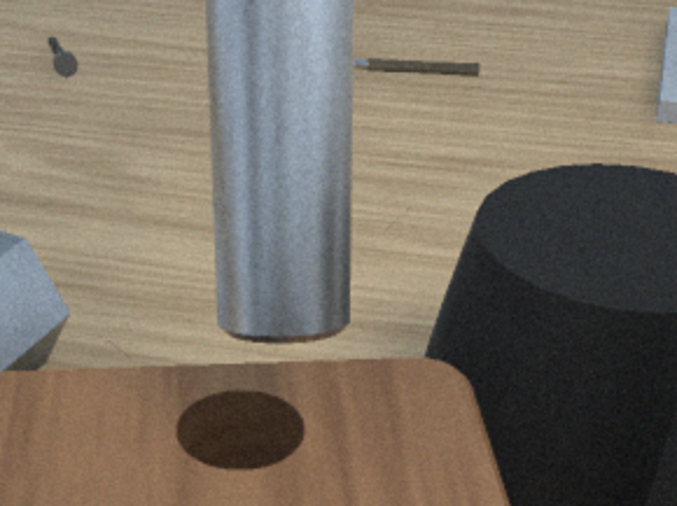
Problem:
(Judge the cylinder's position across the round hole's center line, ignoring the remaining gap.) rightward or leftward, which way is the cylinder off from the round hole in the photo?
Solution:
rightward
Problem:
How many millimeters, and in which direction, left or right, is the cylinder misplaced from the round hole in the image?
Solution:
6 mm, right
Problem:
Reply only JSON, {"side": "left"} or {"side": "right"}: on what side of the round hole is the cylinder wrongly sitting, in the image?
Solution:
{"side": "right"}
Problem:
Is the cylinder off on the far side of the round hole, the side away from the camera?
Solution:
Yes
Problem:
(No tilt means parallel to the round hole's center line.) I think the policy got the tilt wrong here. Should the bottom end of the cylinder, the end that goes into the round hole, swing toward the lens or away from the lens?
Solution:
away
